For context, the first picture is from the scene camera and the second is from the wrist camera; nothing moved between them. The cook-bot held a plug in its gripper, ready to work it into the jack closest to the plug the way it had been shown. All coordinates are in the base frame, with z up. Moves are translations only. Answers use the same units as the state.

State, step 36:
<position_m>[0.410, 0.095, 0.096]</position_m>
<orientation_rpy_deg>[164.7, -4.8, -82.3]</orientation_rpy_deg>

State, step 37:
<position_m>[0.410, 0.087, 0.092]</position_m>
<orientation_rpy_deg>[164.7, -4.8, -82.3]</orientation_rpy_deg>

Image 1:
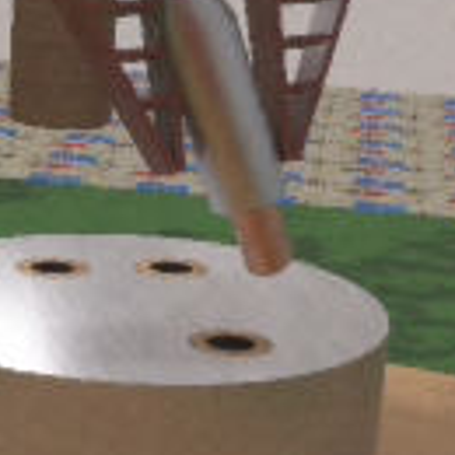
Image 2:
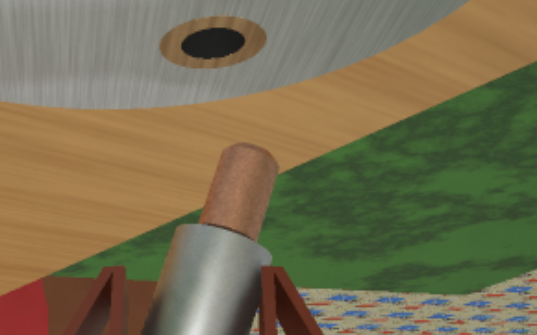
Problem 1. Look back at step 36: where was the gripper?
[0.410, 0.095, 0.096]
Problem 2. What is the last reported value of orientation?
[164.7, -4.8, -82.3]
